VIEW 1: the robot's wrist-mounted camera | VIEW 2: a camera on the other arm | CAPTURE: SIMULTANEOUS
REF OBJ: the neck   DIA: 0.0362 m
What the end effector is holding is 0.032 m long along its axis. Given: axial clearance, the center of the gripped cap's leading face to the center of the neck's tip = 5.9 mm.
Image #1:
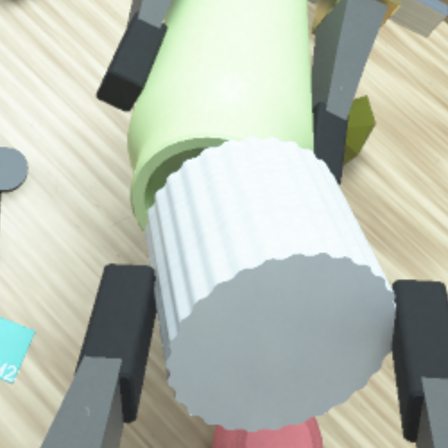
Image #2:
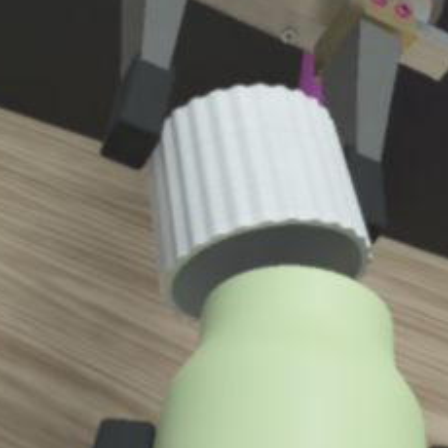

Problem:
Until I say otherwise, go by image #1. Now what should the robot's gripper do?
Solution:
Swing the gripped cap's tail end 16° left, pivoting on its leading end. Shift the gripped cap 7.2 mm left and 2.0 mm away from the camera. Then guide it straight on.

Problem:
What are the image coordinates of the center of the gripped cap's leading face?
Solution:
(244, 219)

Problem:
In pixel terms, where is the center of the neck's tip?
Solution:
(211, 204)

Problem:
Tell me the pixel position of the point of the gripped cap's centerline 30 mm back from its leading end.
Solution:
(283, 338)

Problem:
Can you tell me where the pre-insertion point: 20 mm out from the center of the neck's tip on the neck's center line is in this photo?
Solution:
(202, 273)

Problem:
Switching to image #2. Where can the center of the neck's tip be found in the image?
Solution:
(296, 321)

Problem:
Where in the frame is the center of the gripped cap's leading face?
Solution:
(267, 278)

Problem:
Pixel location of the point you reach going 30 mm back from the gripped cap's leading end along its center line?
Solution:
(242, 155)

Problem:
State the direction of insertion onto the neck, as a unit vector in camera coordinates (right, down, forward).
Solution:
[-0.09, 0.66, -0.75]

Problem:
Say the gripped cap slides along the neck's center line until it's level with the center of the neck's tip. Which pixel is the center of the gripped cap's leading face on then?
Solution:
(265, 305)

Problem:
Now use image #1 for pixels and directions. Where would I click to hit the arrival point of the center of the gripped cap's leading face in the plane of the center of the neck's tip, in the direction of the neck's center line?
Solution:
(245, 200)

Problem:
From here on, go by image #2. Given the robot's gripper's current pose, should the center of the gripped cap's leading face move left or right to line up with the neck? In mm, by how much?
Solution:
Right, 6.0 mm

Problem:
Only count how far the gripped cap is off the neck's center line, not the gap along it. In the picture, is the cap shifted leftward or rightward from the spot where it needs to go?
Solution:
It's shifted leftward.
